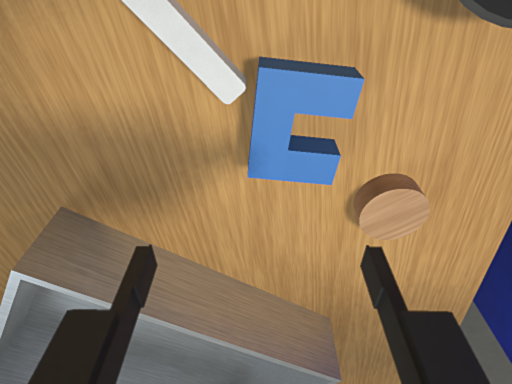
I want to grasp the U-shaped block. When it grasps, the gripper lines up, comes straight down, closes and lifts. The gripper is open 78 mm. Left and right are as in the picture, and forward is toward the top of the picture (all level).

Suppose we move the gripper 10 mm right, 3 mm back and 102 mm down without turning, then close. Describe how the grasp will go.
The fingers miss it, and close on air.

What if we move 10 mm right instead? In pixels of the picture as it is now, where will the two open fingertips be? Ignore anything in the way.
(180, 254) and (388, 255)

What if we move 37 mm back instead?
(170, 310) and (345, 311)

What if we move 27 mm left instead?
(82, 254) and (290, 255)
